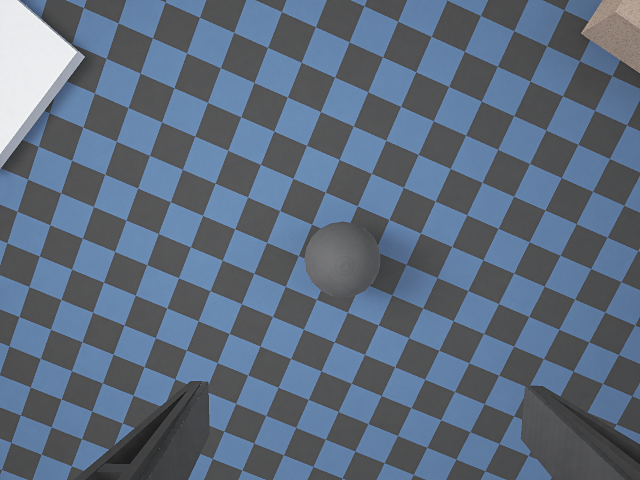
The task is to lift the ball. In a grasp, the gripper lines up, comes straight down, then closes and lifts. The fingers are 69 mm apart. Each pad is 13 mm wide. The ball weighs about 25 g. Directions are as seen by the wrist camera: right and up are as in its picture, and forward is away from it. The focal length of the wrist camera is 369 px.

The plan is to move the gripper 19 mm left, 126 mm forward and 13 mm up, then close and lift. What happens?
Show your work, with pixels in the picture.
Open fingertips: [243, 282] and [365, 284]
Their height above the table: 25 mm
Way in: a finger hits the ball at [369, 278].
Answer: A finger hits the ball on the way in.

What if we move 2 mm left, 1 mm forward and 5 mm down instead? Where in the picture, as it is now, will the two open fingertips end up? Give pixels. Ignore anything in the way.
[200, 425] and [507, 430]

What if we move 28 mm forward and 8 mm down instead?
[237, 392] and [470, 395]

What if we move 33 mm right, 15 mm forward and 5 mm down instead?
[352, 399] and [617, 403]
